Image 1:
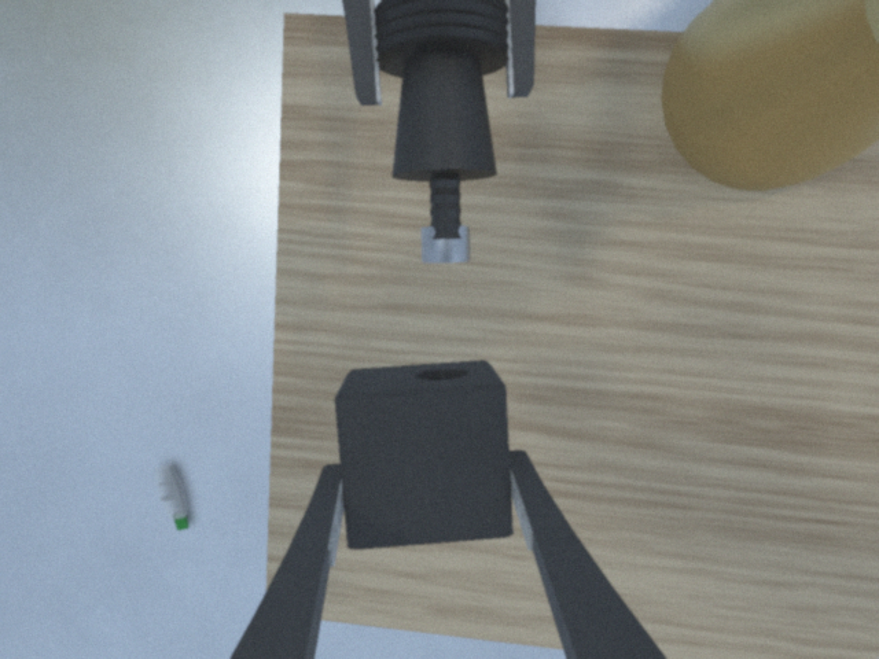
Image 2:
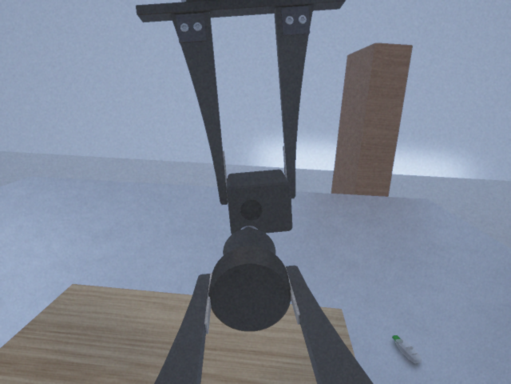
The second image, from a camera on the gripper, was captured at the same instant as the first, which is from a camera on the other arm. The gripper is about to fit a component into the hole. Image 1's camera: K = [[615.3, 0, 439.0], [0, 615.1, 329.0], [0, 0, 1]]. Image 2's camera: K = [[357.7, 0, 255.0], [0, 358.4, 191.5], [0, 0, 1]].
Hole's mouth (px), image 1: (442, 373)
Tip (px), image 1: (446, 262)
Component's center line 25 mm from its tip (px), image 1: (444, 158)
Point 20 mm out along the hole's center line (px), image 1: (436, 292)
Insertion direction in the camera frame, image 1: [0.06, 0.99, 0.13]
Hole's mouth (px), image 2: (251, 210)
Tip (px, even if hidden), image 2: (249, 235)
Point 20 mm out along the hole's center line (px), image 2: (253, 222)
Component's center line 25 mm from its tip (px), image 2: (249, 257)
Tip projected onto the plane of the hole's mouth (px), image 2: (247, 218)
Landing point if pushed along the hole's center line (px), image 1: (452, 369)

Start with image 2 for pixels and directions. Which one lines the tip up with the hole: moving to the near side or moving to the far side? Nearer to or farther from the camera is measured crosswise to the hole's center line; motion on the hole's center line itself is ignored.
Near side

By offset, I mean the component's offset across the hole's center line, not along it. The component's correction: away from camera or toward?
Toward the camera.

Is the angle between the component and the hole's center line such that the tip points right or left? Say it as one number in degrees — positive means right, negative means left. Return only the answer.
2

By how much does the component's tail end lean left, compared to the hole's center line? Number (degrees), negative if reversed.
2

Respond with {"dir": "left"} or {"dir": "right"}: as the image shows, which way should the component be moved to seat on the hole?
{"dir": "right"}

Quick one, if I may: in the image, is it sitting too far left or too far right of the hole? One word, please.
left
